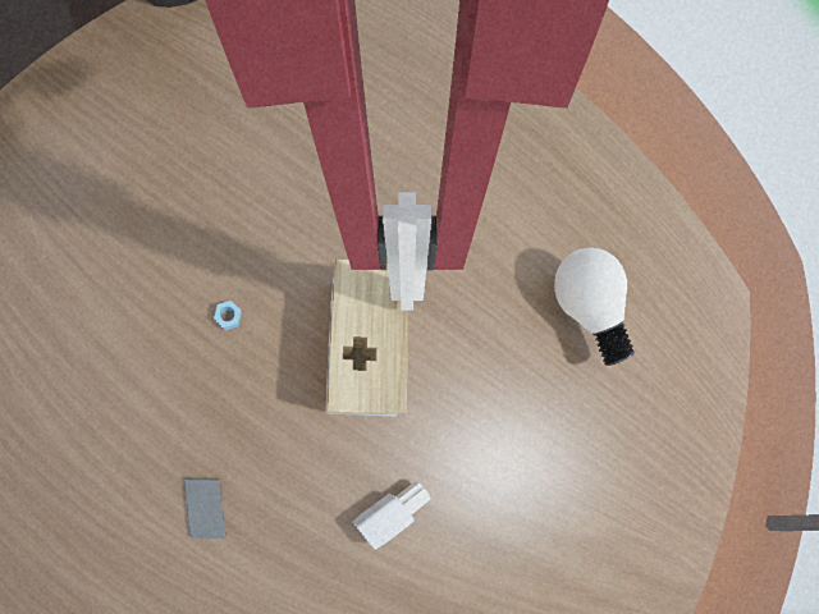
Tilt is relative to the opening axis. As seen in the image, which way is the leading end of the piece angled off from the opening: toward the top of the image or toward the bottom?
bottom
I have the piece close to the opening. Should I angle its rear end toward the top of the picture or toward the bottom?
Bottom
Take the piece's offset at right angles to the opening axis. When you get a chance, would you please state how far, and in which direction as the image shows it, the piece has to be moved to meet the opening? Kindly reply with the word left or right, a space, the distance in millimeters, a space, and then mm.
left 21.7 mm
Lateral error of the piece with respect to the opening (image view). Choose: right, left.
Right
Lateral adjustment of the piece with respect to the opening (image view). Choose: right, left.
Left
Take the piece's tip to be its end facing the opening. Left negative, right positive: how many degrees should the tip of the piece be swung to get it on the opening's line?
-12°
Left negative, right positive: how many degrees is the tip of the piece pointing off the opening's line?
12°
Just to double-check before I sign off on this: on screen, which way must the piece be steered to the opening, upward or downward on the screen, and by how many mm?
Downward, 28.8 mm
